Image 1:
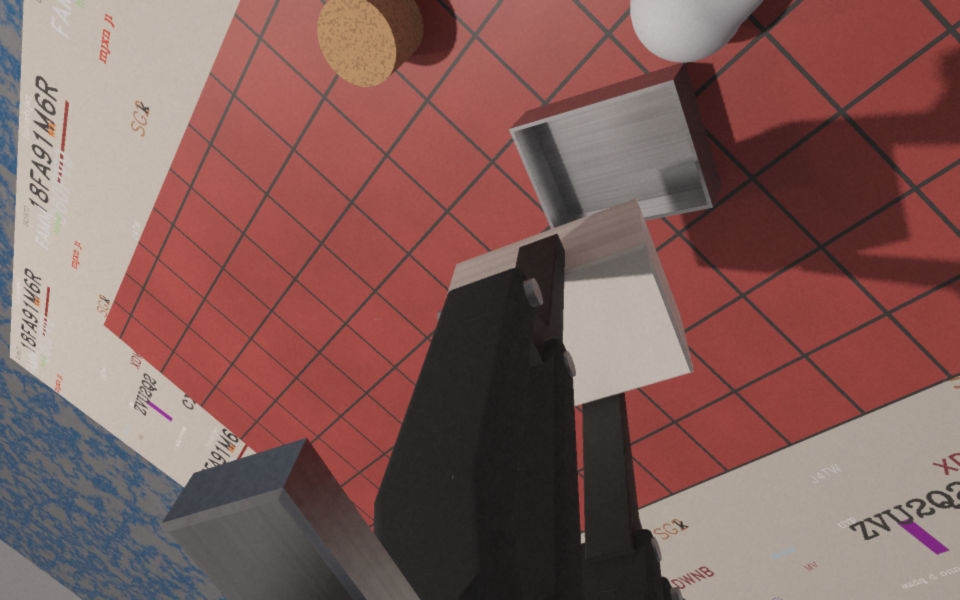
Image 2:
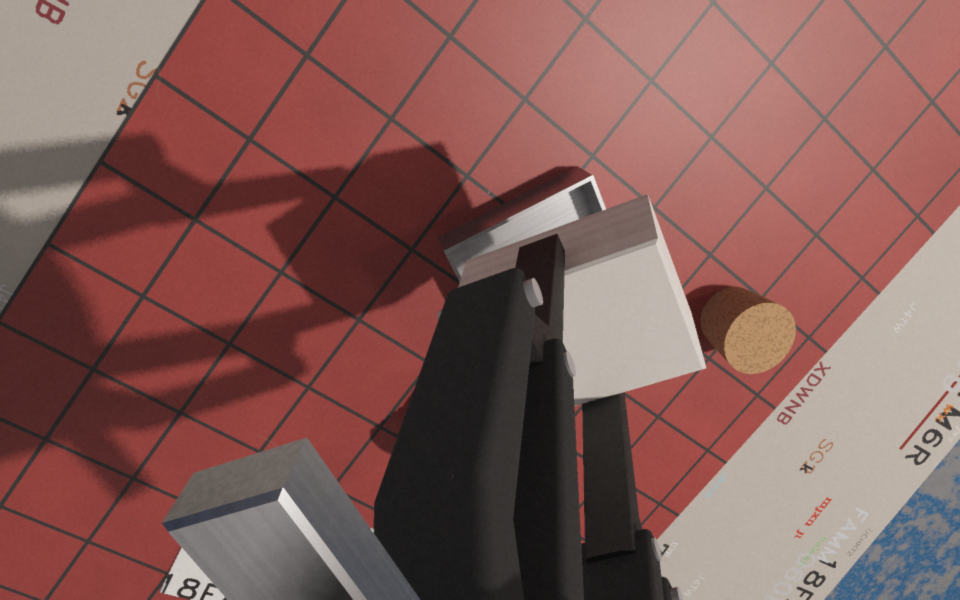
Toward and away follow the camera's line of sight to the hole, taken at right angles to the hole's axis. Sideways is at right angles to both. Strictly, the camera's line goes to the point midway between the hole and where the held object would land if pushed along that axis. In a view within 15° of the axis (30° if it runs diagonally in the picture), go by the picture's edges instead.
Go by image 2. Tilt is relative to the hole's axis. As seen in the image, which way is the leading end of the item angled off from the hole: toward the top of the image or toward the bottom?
top
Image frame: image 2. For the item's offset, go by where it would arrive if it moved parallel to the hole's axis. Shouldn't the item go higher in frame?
No
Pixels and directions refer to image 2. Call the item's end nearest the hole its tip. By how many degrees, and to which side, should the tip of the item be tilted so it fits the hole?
18° to the left
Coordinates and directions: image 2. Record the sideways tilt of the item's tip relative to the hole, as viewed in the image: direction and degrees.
Right, 18°
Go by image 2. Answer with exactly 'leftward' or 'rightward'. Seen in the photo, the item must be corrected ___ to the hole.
rightward
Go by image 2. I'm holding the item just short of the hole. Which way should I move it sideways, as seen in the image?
Right.
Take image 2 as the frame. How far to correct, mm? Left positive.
-4.5 mm
